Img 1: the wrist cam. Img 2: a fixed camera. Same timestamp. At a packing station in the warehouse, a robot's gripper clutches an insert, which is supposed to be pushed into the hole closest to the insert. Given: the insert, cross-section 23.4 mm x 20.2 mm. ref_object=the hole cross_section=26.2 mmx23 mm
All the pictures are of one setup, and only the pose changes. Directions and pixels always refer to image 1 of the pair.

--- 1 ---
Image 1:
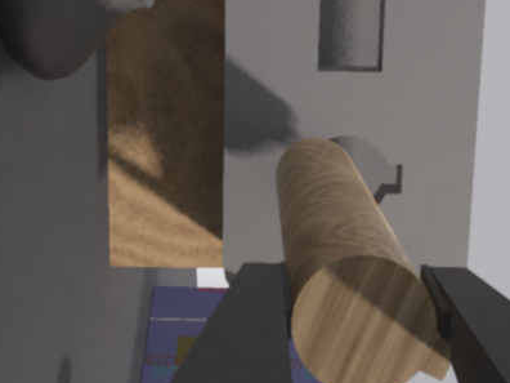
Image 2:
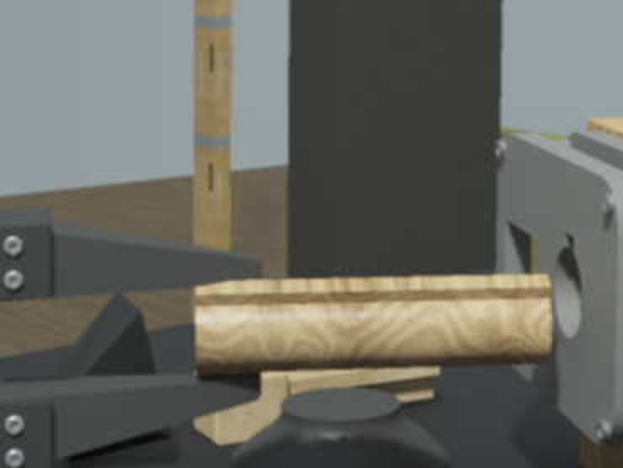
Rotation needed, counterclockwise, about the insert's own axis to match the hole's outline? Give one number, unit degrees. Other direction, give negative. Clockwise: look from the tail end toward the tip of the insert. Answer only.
23
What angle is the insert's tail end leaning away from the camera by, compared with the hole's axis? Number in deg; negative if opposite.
-6
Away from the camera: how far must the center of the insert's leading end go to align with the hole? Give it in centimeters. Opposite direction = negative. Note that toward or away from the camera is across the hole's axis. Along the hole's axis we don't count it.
0.45
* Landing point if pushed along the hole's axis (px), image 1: (313, 169)
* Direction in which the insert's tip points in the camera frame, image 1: [0.02, -0.06, 1.00]

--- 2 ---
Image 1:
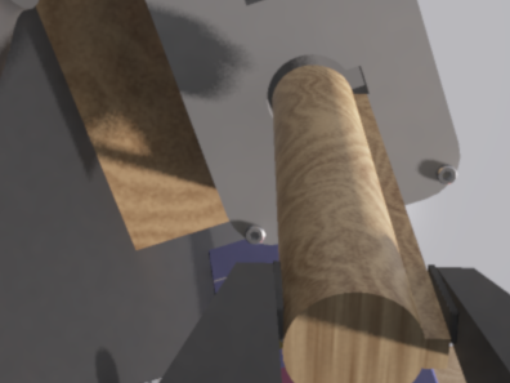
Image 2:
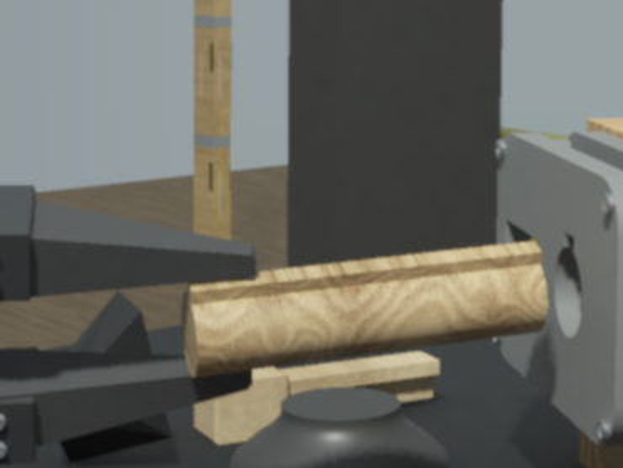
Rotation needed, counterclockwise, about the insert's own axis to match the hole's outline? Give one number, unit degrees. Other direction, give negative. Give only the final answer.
20
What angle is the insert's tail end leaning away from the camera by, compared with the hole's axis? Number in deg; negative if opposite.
5
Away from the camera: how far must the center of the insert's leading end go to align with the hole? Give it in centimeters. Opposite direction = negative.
0.14
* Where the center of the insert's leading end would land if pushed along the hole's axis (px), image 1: (309, 92)
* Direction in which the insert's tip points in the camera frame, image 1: [0.02, -0.33, 0.94]

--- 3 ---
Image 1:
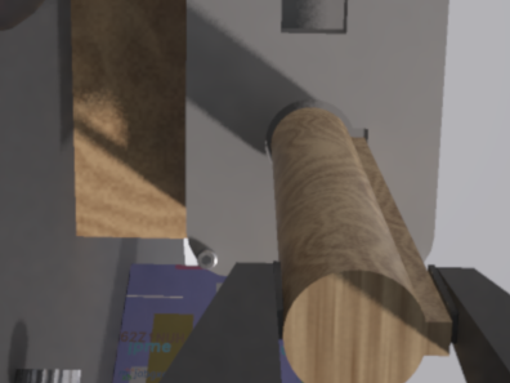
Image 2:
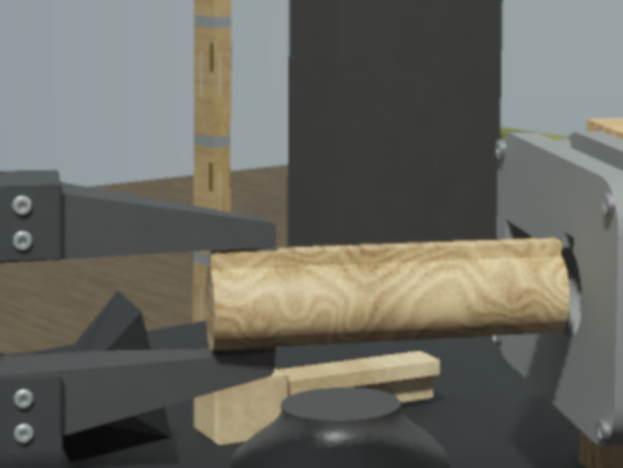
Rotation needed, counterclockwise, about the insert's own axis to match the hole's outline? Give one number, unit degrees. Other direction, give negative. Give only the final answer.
0
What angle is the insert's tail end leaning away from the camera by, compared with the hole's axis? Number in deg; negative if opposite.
0
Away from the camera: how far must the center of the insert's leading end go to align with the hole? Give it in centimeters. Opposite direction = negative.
0.00
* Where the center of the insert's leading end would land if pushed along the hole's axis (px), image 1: (310, 142)
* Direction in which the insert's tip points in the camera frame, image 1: [0.02, -0.18, 0.98]

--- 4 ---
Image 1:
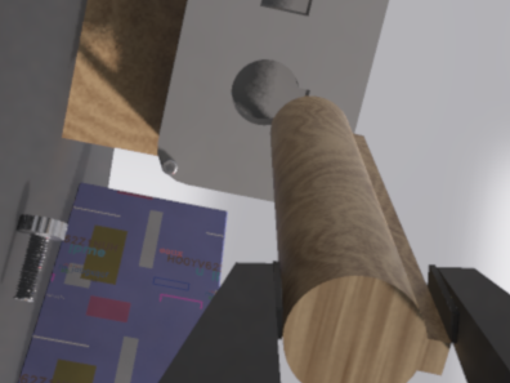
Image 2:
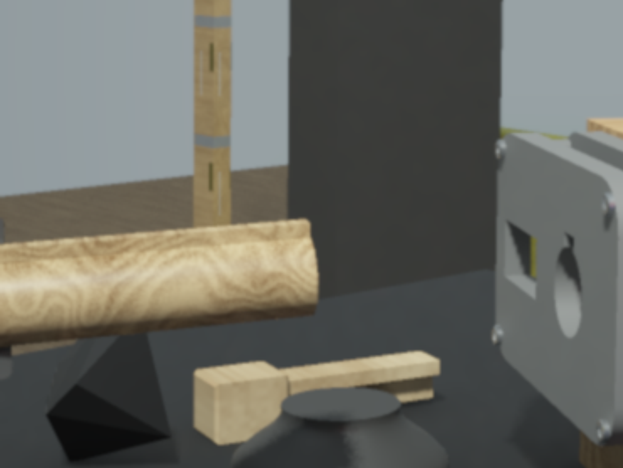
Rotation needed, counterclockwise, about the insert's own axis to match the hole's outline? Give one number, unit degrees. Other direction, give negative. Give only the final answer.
0
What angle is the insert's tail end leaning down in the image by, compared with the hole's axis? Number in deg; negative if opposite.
2
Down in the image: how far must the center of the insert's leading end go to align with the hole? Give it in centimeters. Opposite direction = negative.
0.60
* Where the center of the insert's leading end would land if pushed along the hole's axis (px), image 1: (286, 75)
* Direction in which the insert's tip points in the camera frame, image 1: [0.02, -0.22, 0.98]

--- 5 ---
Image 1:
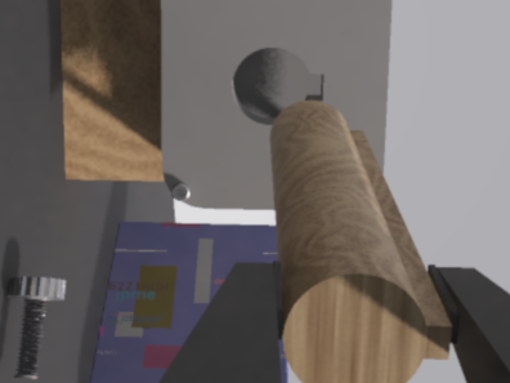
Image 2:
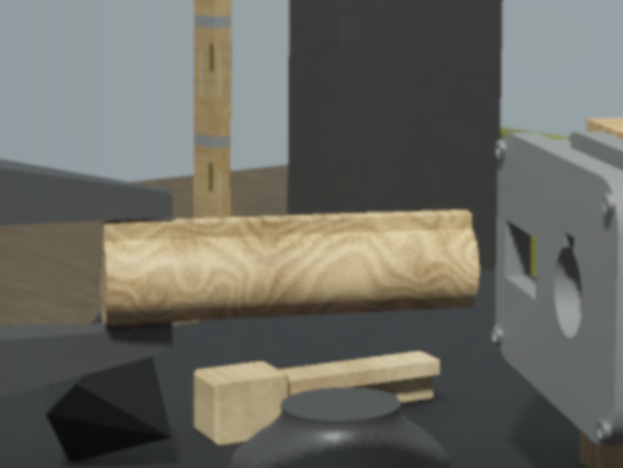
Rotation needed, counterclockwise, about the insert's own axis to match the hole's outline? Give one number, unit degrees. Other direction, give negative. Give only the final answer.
1
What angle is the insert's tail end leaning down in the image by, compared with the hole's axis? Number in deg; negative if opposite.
2
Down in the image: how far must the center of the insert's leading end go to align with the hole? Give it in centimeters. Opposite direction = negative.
-0.68
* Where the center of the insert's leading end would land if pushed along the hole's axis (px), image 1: (302, 109)
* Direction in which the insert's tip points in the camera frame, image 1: [0.02, -0.20, 0.98]

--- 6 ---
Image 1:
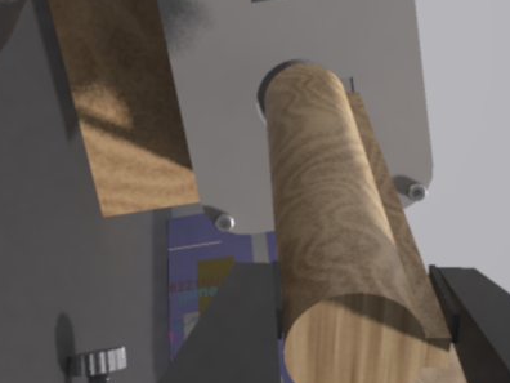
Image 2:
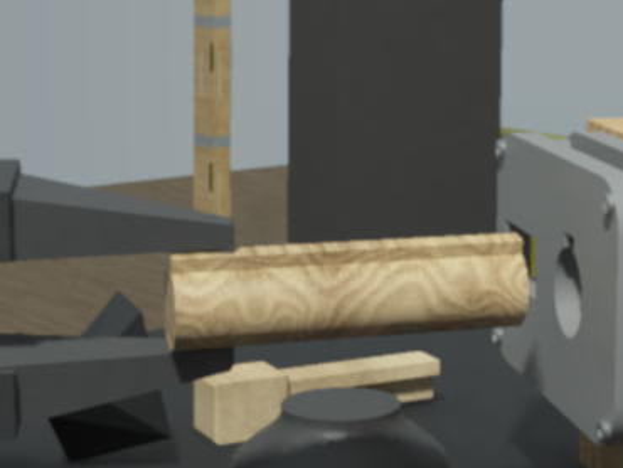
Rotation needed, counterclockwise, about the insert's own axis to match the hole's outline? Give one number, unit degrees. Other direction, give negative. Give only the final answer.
11
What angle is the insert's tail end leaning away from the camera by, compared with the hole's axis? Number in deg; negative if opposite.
3
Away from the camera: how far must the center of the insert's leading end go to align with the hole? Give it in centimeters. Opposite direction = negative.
0.43
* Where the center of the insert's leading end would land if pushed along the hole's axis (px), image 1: (301, 84)
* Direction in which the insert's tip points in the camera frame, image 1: [0.00, -0.34, 0.94]
